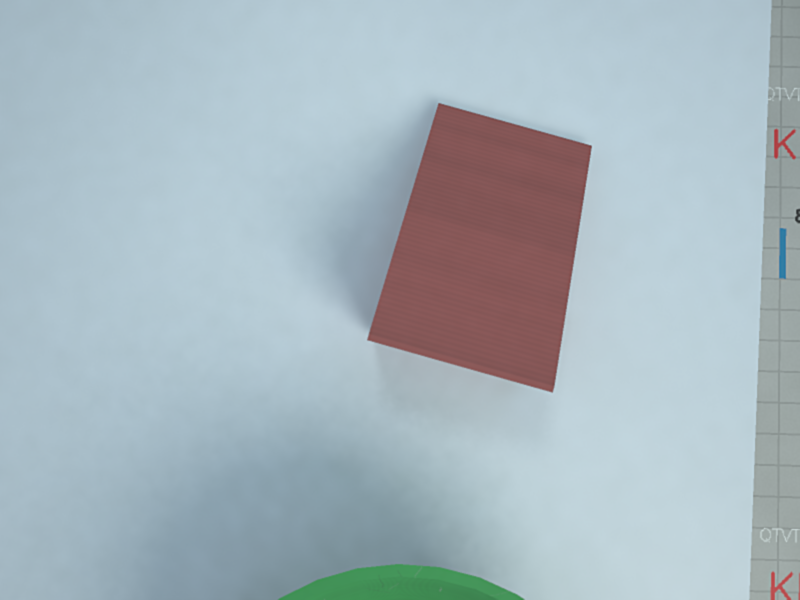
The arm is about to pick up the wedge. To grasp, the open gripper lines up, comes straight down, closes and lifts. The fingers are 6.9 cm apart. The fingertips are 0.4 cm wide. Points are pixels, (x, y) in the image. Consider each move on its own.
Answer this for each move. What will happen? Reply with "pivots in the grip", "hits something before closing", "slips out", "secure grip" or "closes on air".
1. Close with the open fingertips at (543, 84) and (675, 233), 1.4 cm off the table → closes on air
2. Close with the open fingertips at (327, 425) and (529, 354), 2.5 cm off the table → hits something before closing
